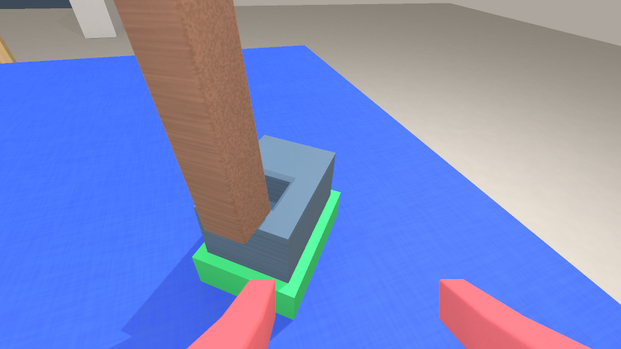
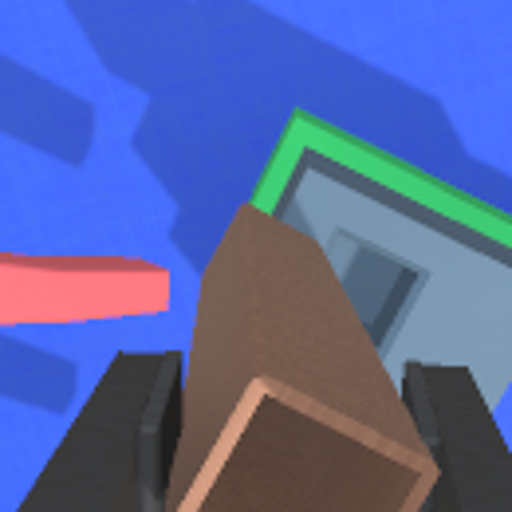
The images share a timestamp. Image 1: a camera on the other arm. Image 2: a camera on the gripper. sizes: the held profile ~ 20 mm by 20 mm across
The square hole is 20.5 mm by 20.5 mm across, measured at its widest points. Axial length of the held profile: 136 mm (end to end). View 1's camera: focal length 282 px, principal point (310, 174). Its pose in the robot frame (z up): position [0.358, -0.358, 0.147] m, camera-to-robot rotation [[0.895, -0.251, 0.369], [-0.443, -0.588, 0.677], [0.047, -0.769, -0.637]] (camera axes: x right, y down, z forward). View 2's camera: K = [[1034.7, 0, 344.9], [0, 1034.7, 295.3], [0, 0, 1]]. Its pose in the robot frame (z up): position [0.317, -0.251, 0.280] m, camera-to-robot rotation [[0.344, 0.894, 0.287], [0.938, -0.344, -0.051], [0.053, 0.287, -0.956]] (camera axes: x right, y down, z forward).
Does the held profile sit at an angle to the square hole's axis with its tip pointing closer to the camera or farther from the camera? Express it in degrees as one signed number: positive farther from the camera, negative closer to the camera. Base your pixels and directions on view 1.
-4
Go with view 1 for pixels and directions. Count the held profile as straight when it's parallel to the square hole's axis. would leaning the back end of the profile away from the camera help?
no
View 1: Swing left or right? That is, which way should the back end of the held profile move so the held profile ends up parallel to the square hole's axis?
right
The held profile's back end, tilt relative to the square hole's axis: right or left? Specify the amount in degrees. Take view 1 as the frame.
left, 4°
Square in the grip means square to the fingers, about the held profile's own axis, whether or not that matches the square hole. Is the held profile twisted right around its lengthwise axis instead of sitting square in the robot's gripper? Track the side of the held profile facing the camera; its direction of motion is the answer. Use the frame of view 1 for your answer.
no
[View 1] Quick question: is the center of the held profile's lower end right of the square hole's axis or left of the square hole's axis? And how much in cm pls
left, 1.17 cm
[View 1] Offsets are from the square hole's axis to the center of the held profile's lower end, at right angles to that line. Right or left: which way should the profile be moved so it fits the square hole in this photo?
right
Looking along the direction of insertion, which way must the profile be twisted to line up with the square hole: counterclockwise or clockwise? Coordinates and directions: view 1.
counterclockwise
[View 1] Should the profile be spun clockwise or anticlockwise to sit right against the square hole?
anticlockwise
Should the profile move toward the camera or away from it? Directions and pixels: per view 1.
away
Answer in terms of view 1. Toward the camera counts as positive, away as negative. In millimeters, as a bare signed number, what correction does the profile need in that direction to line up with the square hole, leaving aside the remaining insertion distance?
-20.5
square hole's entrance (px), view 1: (262, 186)
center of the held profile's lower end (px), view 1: (238, 219)
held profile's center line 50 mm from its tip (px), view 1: (205, 103)
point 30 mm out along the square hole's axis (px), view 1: (257, 132)
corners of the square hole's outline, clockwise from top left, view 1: (253, 168), (290, 179), (271, 207), (231, 194)
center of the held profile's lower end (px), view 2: (261, 261)
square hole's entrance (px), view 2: (359, 295)
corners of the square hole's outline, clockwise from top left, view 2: (339, 236), (420, 275), (378, 352), (299, 315)
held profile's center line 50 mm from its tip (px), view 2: (269, 310)
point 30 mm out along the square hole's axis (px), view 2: (369, 339)
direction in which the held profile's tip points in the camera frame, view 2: [-0.11, -0.20, 0.97]
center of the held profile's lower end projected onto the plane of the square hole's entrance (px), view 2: (261, 259)
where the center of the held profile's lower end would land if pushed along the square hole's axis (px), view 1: (239, 222)
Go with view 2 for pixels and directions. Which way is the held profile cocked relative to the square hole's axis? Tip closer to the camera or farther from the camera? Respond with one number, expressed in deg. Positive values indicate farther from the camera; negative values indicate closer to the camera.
5
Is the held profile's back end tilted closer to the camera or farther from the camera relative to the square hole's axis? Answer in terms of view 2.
closer
